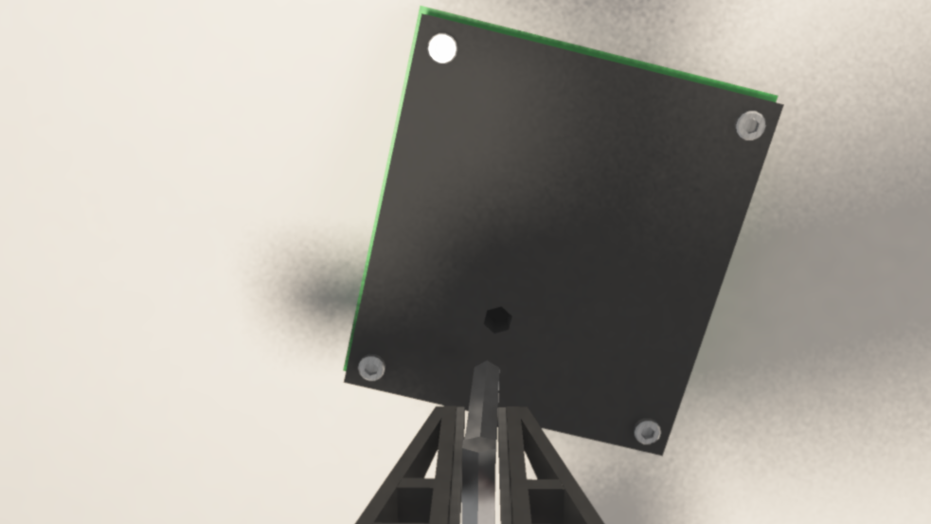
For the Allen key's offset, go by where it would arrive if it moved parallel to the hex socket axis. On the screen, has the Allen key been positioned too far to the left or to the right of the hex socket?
It has been positioned too far to the left.
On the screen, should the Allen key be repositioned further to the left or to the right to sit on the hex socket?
It should be repositioned further to the right.
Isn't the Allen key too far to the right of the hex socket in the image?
No
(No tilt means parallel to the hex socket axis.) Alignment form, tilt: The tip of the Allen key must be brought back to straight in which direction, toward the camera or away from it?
The tip must be brought back 5° toward the camera.
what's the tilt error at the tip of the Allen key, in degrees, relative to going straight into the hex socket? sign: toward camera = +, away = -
-5°
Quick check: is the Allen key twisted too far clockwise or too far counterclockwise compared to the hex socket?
counterclockwise
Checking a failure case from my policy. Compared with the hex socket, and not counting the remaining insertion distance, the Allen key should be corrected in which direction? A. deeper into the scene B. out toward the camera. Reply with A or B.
B
